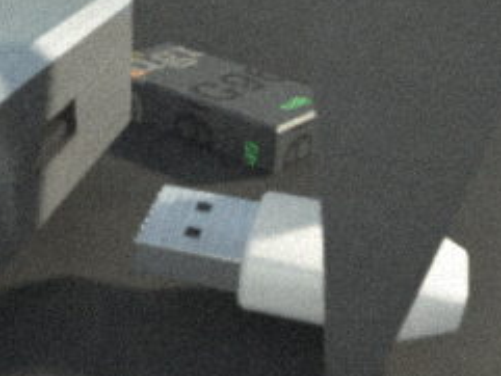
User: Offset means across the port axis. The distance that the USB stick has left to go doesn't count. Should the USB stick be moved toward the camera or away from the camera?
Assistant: toward the camera

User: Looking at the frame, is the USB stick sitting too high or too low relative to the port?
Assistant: Too low
